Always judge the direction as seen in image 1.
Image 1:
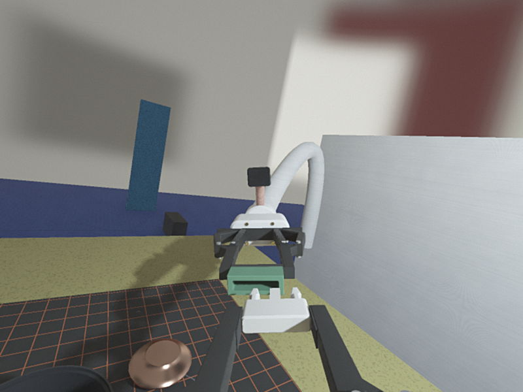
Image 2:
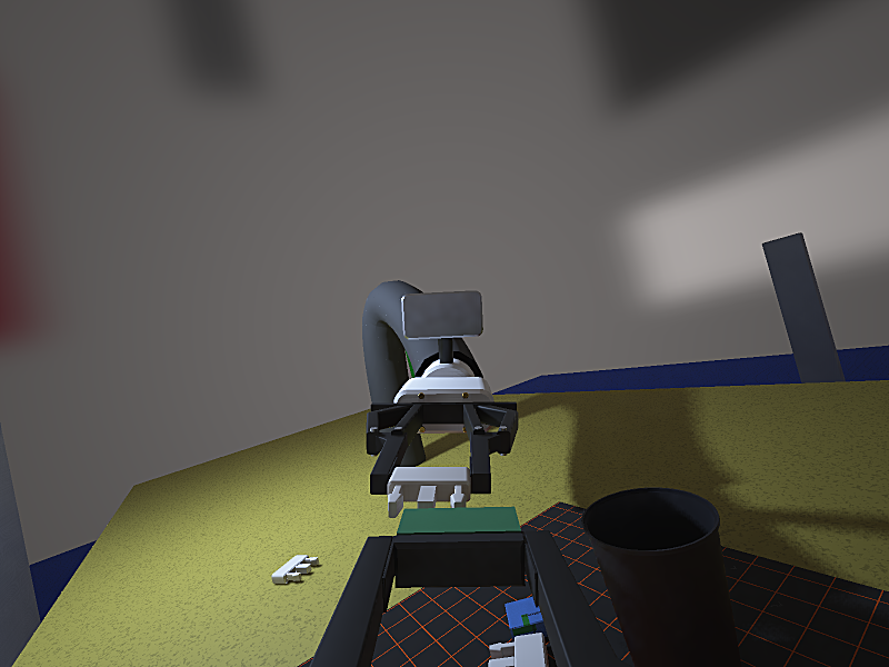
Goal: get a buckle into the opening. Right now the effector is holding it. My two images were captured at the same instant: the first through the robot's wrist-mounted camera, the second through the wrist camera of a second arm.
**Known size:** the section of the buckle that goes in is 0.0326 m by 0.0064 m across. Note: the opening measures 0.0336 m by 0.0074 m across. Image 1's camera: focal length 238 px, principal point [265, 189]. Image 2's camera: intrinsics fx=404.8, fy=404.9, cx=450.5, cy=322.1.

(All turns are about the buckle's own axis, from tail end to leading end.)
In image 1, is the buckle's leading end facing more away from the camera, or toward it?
Away
